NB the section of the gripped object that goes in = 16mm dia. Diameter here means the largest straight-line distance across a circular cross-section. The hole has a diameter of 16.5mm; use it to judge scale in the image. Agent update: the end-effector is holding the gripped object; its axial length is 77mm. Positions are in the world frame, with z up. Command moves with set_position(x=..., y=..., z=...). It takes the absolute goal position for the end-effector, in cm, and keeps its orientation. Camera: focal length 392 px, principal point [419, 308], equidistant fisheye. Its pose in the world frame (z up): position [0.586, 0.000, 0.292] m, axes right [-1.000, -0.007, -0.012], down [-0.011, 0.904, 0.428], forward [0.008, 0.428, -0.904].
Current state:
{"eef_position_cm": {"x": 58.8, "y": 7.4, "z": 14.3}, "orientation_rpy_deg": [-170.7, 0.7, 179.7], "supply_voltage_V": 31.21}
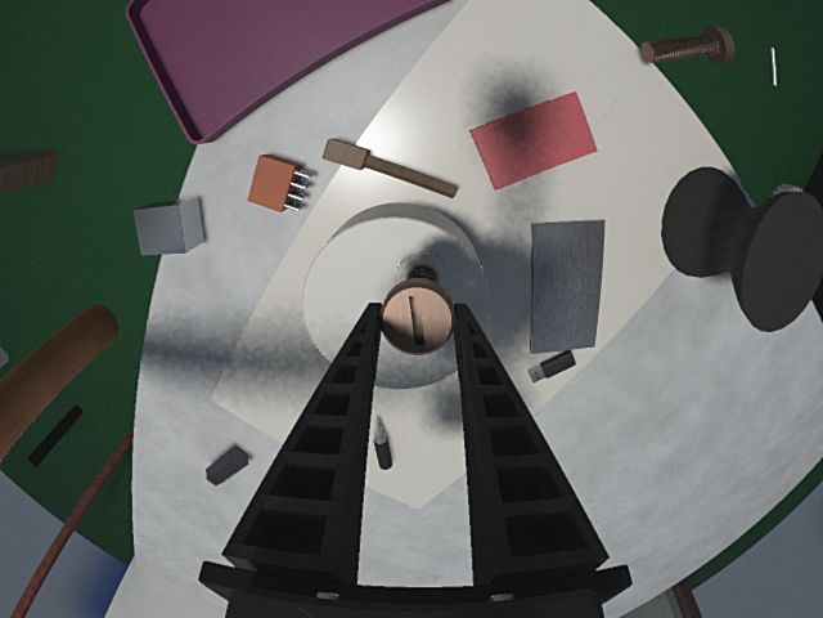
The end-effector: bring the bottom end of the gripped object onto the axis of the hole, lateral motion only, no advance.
set_position(x=58.7, y=7.4, z=14.3)

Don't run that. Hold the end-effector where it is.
set_position(x=58.8, y=7.4, z=14.3)
